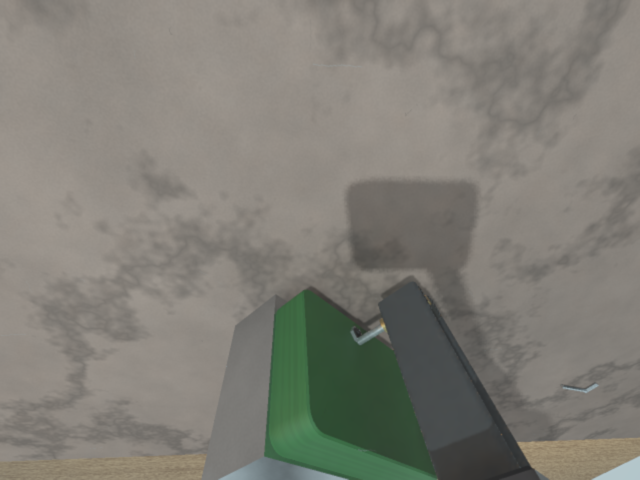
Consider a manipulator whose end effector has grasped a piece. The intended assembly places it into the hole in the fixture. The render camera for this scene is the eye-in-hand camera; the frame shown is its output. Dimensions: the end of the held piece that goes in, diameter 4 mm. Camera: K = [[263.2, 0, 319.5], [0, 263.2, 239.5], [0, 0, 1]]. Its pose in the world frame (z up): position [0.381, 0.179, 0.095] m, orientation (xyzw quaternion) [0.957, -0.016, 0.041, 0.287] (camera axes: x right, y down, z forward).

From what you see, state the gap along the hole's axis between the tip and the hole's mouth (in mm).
0.2

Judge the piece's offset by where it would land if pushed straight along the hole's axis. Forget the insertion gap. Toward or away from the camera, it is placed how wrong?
Too much toward the camera

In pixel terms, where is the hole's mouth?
(358, 334)

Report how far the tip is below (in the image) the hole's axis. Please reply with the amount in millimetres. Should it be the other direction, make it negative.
3.6

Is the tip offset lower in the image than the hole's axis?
Yes

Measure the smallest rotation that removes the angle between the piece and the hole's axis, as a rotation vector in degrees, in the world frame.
[0, 0, 0]

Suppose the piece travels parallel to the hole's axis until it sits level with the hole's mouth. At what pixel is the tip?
(357, 342)

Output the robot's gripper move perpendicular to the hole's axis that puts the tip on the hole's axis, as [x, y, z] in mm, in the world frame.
[1.8, -2.0, -6.7]

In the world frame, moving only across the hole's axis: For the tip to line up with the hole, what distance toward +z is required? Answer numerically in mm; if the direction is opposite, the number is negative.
-6.7

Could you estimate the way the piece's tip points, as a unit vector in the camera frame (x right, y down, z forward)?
[-0.74, 0.60, 0.32]

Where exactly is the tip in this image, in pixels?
(358, 342)

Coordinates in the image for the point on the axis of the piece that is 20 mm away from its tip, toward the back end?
(387, 324)

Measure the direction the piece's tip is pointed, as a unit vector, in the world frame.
[-0.74, -0.67, 0.00]
